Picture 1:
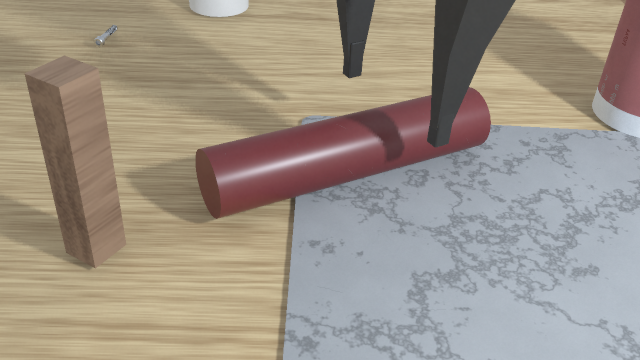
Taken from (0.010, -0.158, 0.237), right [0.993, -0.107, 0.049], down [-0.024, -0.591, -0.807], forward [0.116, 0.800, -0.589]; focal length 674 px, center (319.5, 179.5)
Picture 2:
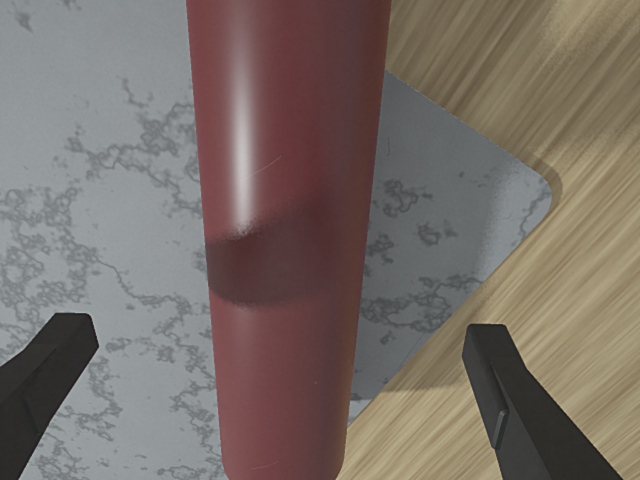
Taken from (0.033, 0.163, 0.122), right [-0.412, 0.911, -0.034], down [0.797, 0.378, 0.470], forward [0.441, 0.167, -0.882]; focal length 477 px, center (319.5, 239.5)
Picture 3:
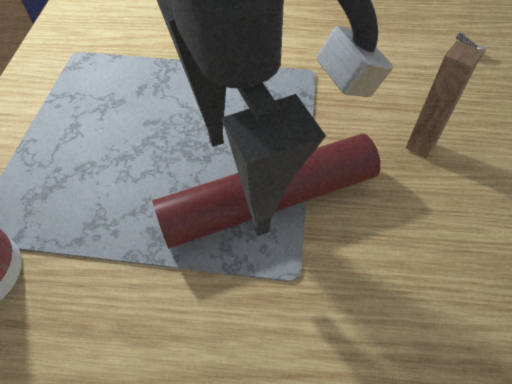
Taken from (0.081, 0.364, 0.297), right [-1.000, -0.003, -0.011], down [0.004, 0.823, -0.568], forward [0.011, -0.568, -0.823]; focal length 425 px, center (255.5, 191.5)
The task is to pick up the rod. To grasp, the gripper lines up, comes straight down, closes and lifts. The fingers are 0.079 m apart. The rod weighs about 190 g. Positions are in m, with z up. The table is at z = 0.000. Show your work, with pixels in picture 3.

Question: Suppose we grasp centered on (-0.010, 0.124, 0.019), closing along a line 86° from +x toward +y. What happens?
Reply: Open fingertips: (370, 181) and (364, 111)
Their height above the table: 0.019 m
Way in: clear.
The fingers overlap it by 0.019 m from their tips.
They only catch its edge, so the first finger pushes it aside.
Answer: A finger catches its edge, and pushes it aside.
